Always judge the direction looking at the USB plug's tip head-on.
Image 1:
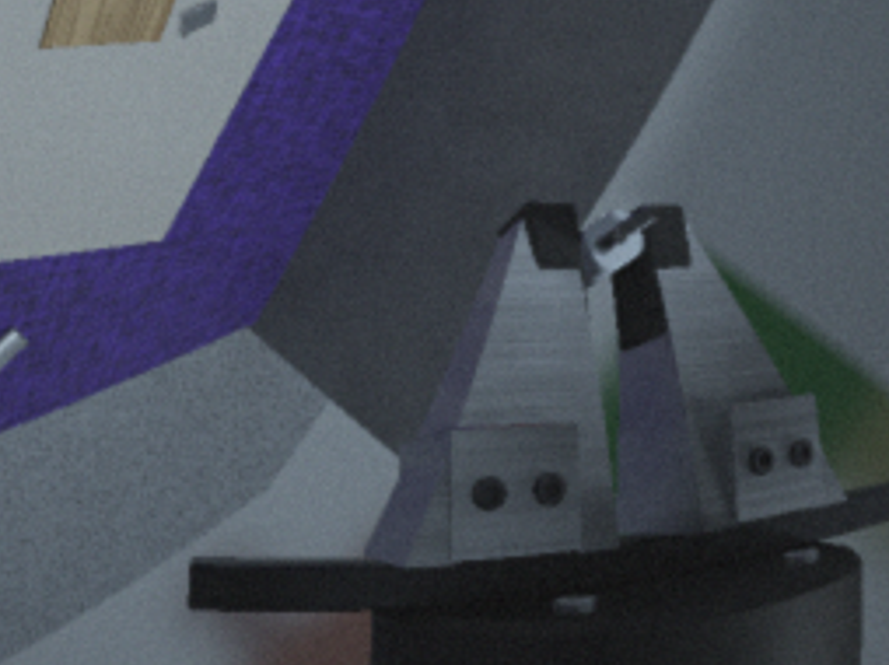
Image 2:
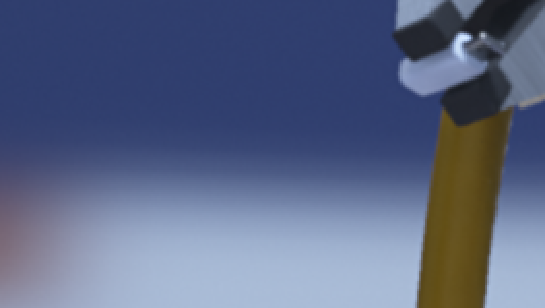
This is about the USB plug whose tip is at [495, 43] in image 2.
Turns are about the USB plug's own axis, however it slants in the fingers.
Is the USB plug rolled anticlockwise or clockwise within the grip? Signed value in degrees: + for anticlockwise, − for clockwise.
28
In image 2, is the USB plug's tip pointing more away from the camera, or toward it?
Toward
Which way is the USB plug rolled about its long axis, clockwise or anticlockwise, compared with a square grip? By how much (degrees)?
Anticlockwise, 28 degrees
